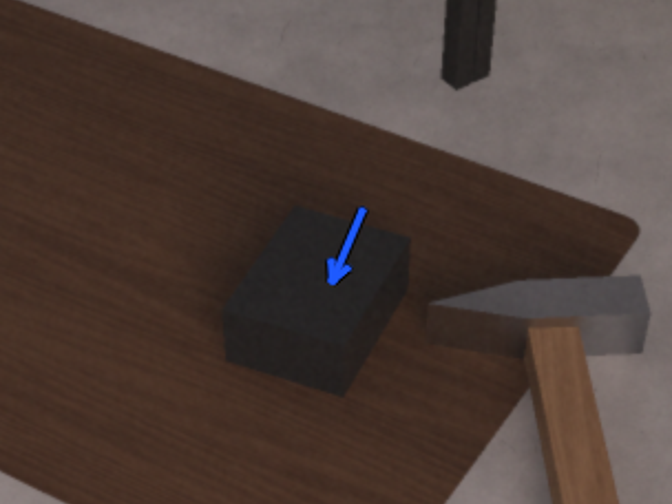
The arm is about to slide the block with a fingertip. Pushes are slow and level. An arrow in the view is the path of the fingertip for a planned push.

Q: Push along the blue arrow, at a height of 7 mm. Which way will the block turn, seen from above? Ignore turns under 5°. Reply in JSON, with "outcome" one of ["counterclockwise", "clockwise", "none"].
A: {"outcome": "none"}
